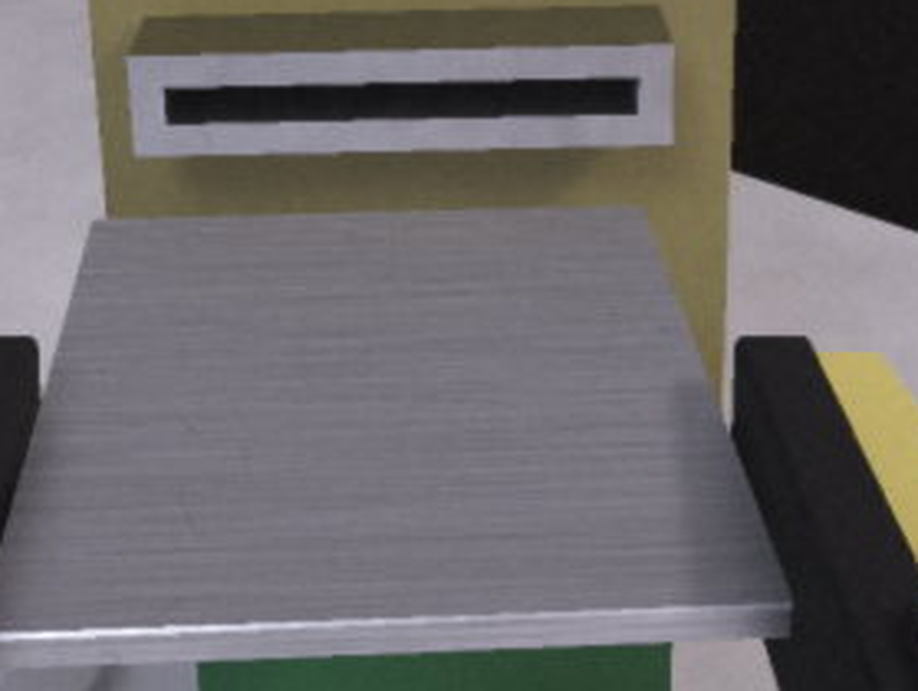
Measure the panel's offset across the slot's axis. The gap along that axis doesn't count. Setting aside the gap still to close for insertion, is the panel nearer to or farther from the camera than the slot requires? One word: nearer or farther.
nearer
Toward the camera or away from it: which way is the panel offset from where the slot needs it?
Toward
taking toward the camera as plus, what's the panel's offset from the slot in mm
+2 mm
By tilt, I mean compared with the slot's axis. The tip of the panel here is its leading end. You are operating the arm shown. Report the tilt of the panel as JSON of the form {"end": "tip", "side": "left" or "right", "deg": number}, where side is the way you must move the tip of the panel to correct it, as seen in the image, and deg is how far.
{"end": "tip", "side": "right", "deg": 3}
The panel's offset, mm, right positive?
-2 mm
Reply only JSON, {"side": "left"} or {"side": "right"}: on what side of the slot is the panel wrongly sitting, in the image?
{"side": "left"}
